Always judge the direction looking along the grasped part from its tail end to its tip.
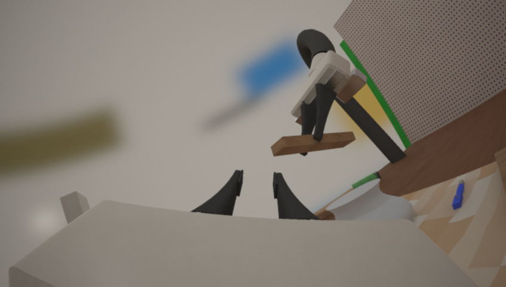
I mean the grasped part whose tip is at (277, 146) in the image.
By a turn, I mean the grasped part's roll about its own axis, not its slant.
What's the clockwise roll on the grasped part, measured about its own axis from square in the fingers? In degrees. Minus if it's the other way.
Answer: -8.2
